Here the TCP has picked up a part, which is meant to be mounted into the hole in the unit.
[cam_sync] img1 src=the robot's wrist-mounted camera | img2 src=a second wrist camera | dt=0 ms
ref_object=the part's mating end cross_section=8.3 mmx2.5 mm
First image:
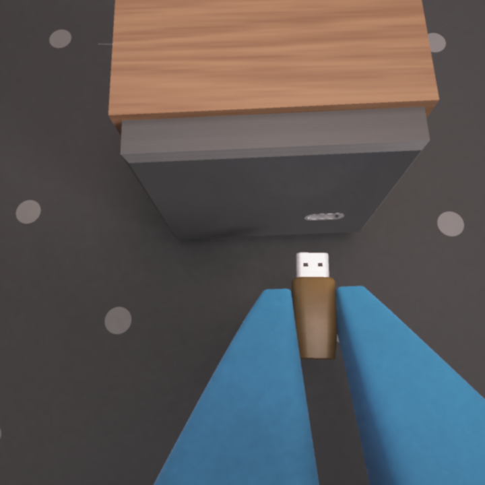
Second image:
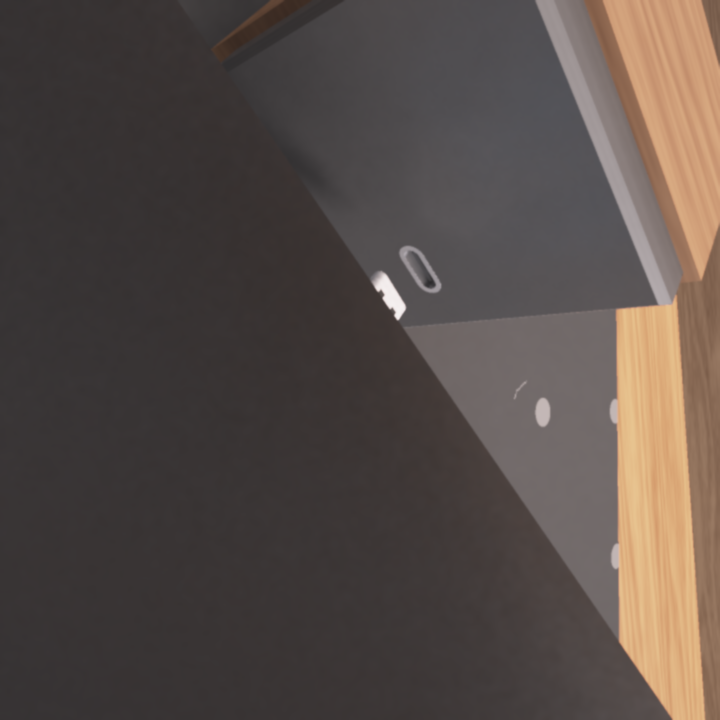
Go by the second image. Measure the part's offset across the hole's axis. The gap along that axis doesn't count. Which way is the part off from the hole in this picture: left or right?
left
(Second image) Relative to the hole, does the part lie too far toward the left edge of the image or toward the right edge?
It lies too far toward the left edge.
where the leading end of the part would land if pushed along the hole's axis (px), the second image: [418, 248]
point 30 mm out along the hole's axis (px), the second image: [336, 398]
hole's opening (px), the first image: [324, 216]
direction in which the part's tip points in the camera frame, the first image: [0.02, -0.95, 0.31]
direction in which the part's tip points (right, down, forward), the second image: [0.47, -0.69, 0.55]
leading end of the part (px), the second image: [390, 290]
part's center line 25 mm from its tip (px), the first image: [315, 353]
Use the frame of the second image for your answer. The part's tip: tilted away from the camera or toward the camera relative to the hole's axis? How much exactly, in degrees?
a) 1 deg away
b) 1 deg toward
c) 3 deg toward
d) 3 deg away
d
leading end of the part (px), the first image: [311, 253]
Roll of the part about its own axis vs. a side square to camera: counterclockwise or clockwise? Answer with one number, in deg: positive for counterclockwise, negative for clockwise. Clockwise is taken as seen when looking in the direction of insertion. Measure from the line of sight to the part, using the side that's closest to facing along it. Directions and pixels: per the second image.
-33
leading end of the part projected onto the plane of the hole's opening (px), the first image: [308, 214]
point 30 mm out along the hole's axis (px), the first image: [334, 329]
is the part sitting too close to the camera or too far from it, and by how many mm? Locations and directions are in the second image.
too close to the camera, 4.5 mm
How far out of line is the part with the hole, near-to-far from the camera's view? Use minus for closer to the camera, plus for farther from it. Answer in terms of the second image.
-4.5 mm
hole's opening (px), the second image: [420, 269]
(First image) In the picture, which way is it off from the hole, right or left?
left
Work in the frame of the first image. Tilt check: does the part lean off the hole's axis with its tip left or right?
right
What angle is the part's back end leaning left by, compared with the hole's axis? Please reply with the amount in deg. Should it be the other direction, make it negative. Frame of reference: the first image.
2
